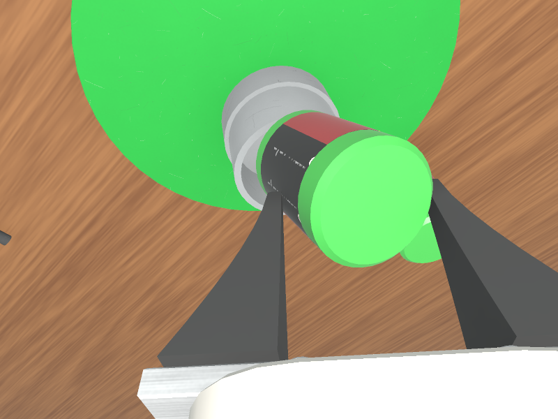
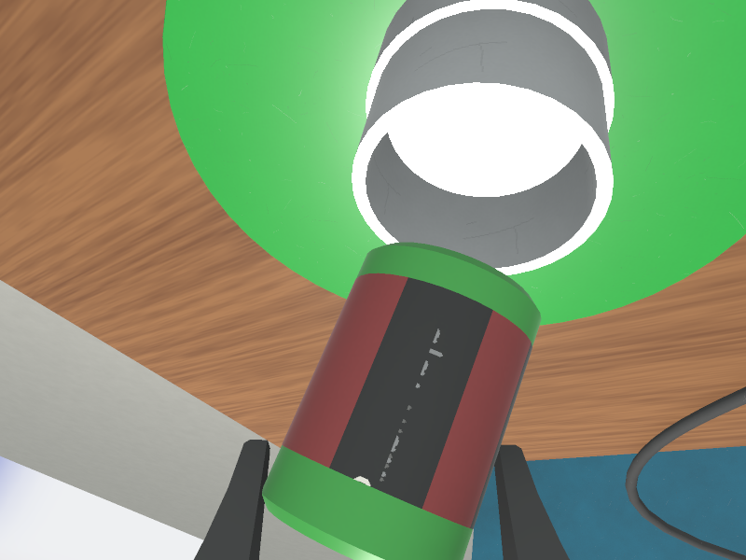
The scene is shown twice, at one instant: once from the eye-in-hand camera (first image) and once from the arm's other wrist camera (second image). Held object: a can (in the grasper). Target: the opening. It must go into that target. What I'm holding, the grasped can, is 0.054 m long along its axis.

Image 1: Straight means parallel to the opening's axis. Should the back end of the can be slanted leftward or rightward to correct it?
It should be slanted leftward.

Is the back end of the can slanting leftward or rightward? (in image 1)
It slants rightward.

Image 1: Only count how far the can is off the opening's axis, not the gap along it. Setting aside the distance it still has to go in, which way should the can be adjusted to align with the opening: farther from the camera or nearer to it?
Farther

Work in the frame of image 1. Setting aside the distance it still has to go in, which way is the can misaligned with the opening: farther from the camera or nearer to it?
Nearer

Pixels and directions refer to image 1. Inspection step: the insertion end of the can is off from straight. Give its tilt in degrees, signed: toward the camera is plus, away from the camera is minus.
-15.6°

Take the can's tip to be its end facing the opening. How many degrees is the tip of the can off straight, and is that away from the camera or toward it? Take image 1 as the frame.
15.6°, away from the camera
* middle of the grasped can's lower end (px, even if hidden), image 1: [302, 160]
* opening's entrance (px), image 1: [294, 169]
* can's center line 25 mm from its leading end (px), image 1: [331, 178]
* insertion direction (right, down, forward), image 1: [-0.18, -0.66, 0.73]
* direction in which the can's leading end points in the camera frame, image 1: [-0.33, -0.34, 0.88]
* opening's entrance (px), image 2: [475, 196]
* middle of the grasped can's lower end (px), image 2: [452, 284]
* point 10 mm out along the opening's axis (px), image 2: [472, 232]
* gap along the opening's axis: 12.8 mm
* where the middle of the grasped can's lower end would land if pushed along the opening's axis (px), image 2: [458, 239]
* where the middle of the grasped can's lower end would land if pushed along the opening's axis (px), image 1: [295, 142]
